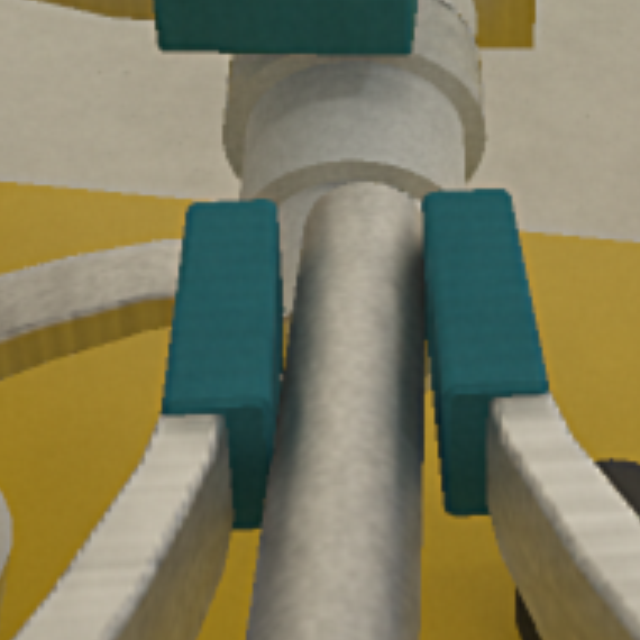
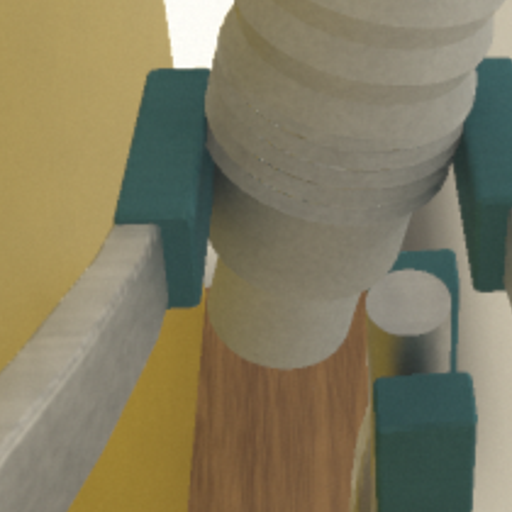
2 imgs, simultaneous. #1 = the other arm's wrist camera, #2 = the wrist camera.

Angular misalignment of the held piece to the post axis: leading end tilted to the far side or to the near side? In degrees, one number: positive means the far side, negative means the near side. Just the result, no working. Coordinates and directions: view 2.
2
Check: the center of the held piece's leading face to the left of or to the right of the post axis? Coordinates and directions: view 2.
Left
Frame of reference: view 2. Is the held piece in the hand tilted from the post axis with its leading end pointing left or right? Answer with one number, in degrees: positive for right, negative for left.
-14
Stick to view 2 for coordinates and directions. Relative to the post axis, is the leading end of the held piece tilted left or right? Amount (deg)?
Left, 14°
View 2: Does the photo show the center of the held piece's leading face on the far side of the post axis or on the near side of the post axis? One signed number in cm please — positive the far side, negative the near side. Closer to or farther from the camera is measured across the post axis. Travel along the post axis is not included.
-0.2
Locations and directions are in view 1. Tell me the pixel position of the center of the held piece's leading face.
(350, 363)
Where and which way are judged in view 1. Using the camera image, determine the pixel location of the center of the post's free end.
(365, 234)
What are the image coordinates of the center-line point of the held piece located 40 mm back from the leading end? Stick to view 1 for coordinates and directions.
(356, 70)
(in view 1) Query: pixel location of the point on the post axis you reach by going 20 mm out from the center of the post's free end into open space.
(375, 117)
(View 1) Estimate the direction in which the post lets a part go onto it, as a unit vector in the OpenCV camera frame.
[0.01, 0.45, -0.90]
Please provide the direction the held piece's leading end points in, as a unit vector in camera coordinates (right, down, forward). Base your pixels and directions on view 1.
[0.04, 0.65, -0.76]
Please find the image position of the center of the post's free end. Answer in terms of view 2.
(408, 301)
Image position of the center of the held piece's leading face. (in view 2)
(279, 309)
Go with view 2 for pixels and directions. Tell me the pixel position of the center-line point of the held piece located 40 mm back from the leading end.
(350, 54)
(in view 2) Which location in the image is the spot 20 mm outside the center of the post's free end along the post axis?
(407, 181)
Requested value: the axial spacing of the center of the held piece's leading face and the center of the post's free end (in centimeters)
0.2 cm
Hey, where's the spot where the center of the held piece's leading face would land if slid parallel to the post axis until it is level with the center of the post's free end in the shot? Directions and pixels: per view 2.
(280, 322)
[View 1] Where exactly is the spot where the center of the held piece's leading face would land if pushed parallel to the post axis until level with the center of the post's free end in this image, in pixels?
(348, 379)
